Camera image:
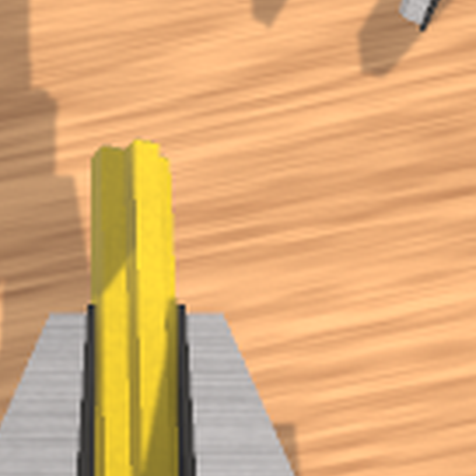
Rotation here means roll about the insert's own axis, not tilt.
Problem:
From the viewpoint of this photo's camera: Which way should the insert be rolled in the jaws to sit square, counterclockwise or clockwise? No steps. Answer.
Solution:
counterclockwise

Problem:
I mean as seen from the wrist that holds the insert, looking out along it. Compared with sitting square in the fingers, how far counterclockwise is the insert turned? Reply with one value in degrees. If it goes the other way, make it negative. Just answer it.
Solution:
-25

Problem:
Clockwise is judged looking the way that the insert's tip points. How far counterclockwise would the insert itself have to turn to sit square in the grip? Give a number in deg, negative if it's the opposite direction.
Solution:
25
